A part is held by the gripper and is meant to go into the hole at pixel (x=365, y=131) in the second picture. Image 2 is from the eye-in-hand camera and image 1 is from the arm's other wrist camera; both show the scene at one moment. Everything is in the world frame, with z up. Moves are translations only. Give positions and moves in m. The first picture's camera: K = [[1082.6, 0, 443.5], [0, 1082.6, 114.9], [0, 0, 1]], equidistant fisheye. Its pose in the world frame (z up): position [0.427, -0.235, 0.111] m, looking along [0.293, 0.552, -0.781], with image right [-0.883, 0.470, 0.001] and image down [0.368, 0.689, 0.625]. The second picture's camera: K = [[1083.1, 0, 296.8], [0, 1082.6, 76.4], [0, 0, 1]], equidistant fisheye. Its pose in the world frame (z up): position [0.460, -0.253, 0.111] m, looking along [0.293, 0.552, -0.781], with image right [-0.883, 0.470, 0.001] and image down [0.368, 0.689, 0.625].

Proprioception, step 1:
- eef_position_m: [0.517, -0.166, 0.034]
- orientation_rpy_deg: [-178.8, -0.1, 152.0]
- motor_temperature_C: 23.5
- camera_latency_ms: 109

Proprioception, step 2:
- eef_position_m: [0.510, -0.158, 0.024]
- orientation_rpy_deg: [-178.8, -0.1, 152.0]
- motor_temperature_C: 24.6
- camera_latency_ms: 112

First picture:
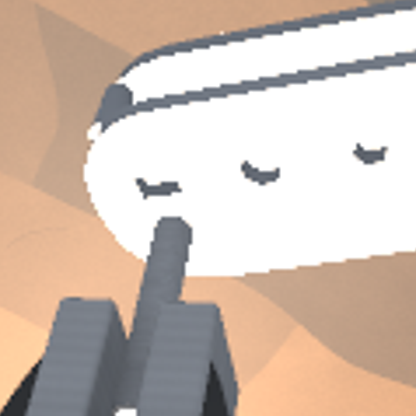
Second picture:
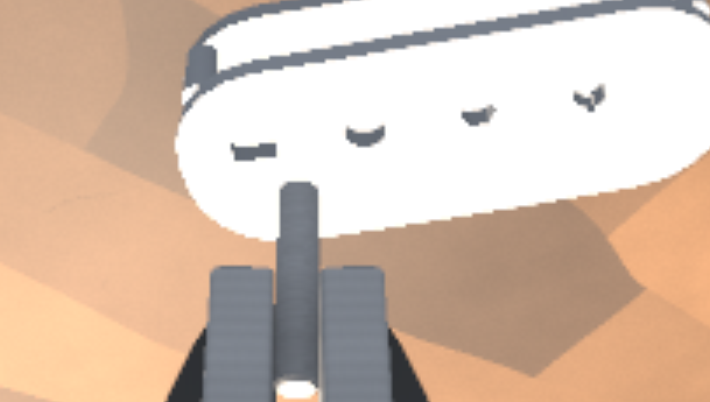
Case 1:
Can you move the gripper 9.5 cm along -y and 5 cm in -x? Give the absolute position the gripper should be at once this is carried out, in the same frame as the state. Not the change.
[0.460, -0.253, 0.024]
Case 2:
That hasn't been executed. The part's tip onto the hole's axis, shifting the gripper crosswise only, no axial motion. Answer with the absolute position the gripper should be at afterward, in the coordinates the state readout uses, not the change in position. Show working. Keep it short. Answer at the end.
Now at [0.510, -0.158, 0.024]
Move by [-0.007, 0.007, 0.000]
x: 0.510 - 0.007 = 0.503
y: -0.158 + 0.007 = -0.151
z: 0.024 + 0.000 = 0.024
Final answer: [0.503, -0.151, 0.024]
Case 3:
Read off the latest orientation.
[-178.8, -0.1, 152.0]
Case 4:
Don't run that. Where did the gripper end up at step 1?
[0.517, -0.166, 0.034]
